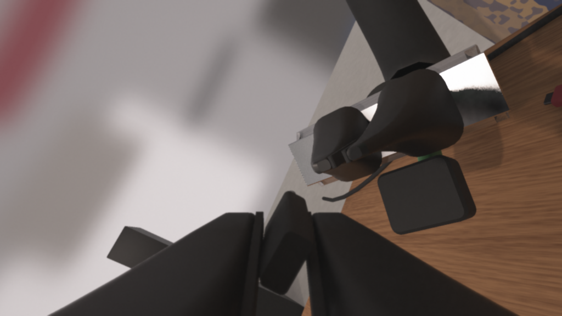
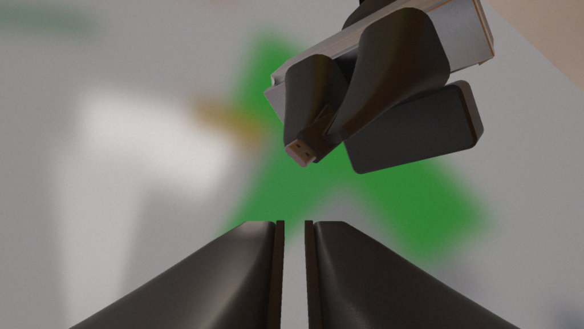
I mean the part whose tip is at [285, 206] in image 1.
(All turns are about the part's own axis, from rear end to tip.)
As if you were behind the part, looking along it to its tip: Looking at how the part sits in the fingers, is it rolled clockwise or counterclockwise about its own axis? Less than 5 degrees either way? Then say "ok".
Clockwise
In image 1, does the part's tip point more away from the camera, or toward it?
Away
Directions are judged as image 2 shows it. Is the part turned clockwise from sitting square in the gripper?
No
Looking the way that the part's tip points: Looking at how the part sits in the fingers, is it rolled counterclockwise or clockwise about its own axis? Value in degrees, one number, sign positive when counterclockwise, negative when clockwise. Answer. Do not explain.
-28
